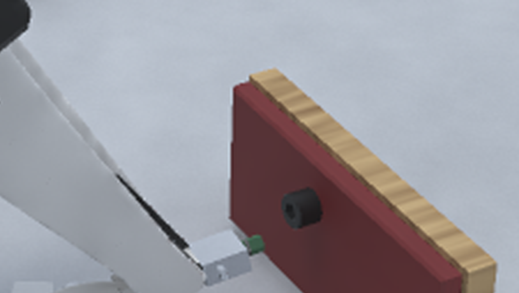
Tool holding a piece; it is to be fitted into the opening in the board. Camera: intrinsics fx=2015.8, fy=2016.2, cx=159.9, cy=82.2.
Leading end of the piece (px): (261, 242)

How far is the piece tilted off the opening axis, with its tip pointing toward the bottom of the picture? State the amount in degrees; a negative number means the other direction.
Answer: -2

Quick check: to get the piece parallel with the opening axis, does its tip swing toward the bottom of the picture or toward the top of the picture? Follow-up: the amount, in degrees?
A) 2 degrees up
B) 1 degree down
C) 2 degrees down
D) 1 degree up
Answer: C

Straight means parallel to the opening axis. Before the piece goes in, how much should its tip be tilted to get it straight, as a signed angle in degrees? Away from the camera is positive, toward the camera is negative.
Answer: +14°
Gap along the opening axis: 7.1 mm
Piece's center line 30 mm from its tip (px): (144, 284)
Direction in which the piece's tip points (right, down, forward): [0.93, -0.32, 0.18]
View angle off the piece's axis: 79 degrees
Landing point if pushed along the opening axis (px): (287, 234)
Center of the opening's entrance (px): (290, 212)

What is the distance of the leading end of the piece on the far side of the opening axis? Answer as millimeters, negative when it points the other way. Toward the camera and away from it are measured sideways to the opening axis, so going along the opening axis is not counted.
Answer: 5.0

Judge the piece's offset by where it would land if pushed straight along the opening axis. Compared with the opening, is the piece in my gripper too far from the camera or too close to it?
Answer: It's too far from the camera.

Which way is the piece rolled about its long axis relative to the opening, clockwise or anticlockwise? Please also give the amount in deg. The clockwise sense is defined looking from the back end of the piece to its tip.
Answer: Unclear from this view: somewhere between 1 degree anticlockwise and 61 degrees anticlockwise. I'd look again from closer, or from another side.
